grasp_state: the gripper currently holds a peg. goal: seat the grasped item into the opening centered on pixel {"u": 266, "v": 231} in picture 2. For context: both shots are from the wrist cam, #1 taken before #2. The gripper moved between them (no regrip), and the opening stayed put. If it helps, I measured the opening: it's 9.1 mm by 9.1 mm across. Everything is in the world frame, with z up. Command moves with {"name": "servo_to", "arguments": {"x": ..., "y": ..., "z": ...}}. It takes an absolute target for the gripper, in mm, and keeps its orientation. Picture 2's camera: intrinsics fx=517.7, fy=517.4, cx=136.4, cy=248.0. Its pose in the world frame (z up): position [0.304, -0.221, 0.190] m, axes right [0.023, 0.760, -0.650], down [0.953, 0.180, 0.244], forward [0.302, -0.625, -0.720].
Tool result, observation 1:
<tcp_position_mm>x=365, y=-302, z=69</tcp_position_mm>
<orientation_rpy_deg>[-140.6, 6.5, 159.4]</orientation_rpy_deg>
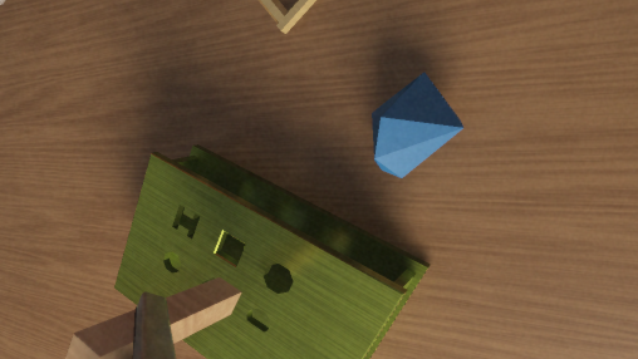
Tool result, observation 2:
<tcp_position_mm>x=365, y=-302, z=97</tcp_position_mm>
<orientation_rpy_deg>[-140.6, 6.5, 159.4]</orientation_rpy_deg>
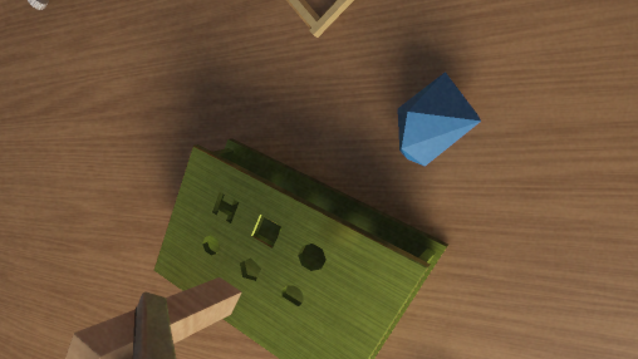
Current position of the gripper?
x=365, y=-302, z=97
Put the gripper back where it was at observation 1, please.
{"name": "servo_to", "arguments": {"x": 365, "y": -302, "z": 69}}
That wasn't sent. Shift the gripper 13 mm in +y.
{"name": "servo_to", "arguments": {"x": 365, "y": -289, "z": 97}}
